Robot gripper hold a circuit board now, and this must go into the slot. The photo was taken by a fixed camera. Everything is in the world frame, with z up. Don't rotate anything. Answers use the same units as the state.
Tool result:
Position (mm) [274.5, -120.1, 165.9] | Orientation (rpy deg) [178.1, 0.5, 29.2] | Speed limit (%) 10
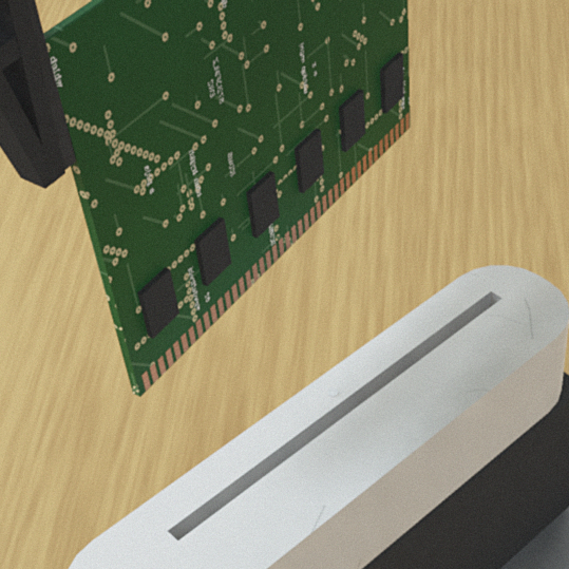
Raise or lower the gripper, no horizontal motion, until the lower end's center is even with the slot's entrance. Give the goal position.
[274.5, -120.1, 134.2]

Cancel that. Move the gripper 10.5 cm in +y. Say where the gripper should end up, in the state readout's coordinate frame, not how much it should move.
[274.5, -15.1, 165.9]

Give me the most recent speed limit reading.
10%
